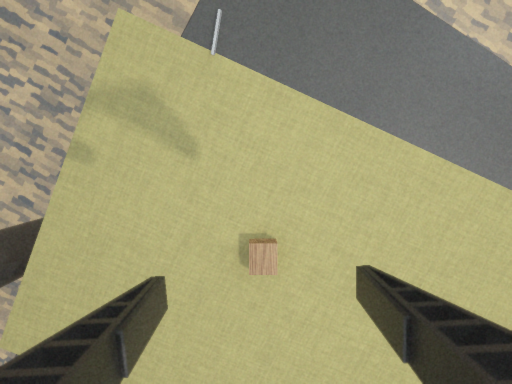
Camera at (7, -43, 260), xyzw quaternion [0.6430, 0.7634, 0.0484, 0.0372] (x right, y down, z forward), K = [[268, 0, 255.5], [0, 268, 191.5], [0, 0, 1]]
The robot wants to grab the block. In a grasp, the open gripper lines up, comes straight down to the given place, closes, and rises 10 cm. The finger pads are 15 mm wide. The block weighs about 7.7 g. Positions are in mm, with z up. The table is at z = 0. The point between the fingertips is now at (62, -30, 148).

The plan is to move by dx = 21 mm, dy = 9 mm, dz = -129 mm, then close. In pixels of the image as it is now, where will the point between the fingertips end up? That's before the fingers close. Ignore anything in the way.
(263, 243)

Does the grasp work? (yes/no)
no

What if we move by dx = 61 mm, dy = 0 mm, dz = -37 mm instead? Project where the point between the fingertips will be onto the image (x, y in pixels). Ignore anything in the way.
(242, 352)

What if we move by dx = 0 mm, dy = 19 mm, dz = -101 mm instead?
(280, 231)

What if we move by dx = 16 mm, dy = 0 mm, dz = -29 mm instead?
(255, 288)

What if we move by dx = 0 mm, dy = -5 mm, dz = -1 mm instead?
(249, 283)

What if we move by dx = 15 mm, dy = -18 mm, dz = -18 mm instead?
(221, 291)

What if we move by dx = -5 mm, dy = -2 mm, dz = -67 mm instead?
(256, 233)

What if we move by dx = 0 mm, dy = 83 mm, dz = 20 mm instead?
(480, 347)
